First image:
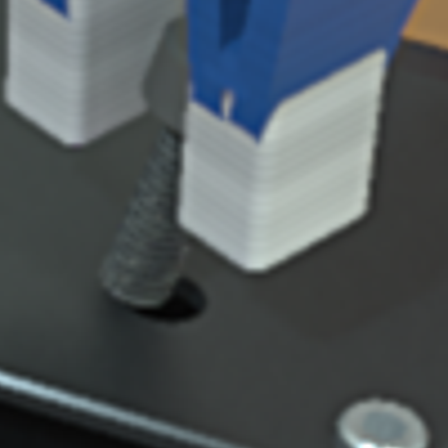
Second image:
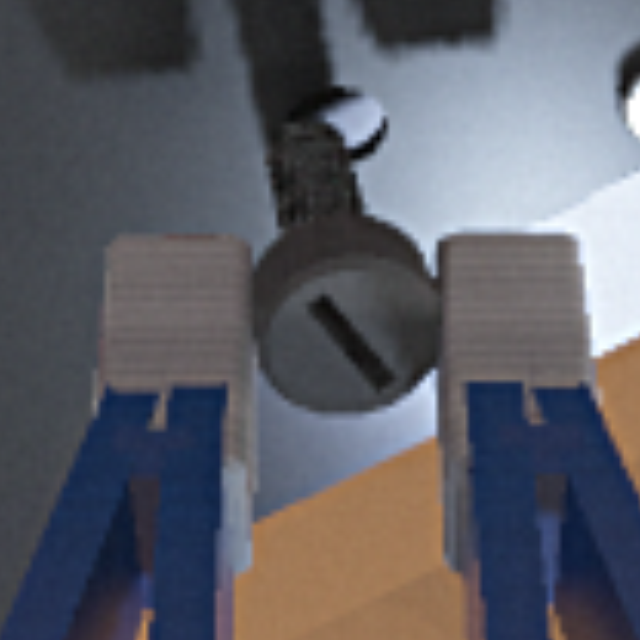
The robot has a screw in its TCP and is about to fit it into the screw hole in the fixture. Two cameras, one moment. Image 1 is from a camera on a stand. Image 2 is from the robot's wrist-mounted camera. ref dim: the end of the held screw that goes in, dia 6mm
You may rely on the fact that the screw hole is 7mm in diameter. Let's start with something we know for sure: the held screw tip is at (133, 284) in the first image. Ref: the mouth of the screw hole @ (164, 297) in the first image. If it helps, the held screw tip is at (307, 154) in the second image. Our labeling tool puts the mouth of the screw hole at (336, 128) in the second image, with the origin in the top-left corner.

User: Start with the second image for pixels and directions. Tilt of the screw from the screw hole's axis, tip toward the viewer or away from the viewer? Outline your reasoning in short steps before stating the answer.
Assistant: If it were straight, the screw would be seen about 38° from end-on
It's seen about 30° from end-on
Its tail end leans 38 - 30 = 8° toward the viewer, so its tip points away from the viewer
Final answer: Away
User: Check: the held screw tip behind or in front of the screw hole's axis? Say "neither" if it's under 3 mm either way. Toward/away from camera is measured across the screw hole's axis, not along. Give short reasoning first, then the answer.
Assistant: The second image: tip at (307, 154), screw hole at (336, 128)
The first image: tip at (133, 284), screw hole at (164, 297)
Let g be the gap along the axis, d the offset away from the second image's camera, and s the offset to the right in the second image
s ≈ -2.2 mm
In the second image it looks 1.6 mm out along the axis: 0.61 g + 0.79 d + 0.01 s = 1.6
In the first image it looks 0.5 mm out along the axis: 0.8 g - 0.48 d - 0.36 s = 0.5
Solving: g = 0.6 mm, d = 1.6 mm
Final answer: neither
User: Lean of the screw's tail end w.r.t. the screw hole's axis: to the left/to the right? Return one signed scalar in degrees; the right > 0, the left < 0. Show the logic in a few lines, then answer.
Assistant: Tip at (307, 154)
20 mm back along its center line: (344, 314)
If it were straight, that would be at (323, 357)
The difference has a component of 25.0 px to the right
At about 16.43 px/mm, that's 25.0 / 16.43 = 1.5 mm
Its tail end leans asin(1.5 / 20) = 4° that way, so its tip points to the left
Final answer: 4
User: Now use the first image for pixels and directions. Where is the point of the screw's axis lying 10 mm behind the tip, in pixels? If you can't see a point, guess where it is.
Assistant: (176, 185)
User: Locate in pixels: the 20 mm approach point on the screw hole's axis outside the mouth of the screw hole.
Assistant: (214, 93)
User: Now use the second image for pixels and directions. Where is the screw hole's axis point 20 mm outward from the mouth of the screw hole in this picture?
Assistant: (357, 327)
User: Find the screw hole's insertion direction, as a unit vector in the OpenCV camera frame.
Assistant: [-0.04, -0.56, 0.83]
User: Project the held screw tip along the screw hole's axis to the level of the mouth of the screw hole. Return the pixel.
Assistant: (306, 149)
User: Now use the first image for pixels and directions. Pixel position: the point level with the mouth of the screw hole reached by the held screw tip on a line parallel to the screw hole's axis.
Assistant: (132, 290)
